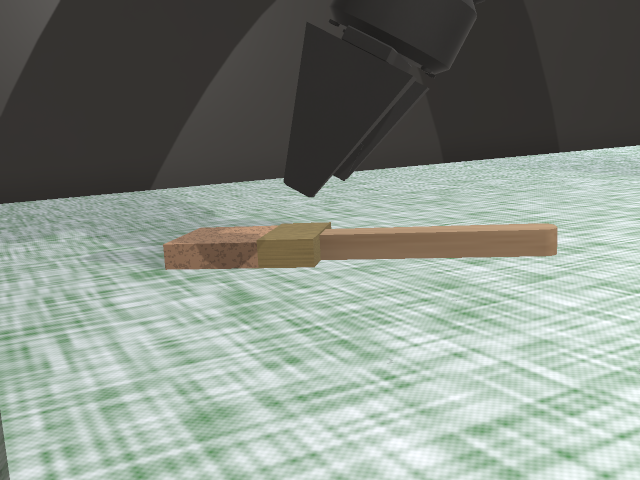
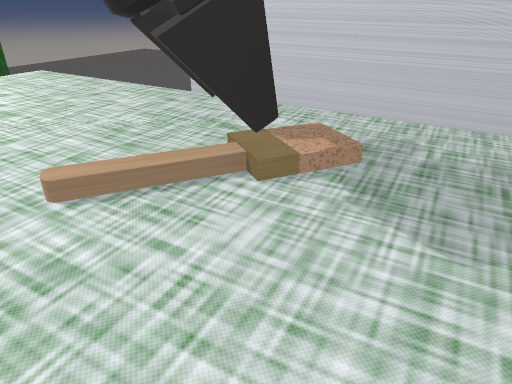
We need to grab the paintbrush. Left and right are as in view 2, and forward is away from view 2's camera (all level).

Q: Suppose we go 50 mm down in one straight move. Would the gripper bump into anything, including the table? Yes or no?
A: Yes
